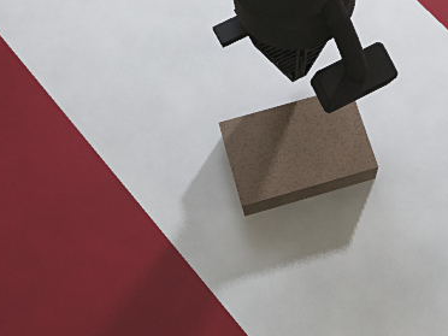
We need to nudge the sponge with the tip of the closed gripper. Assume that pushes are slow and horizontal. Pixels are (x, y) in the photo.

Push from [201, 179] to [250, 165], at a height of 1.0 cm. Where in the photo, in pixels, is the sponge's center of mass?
[297, 150]

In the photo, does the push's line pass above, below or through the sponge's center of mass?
Through it

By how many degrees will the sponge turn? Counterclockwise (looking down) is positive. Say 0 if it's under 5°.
0
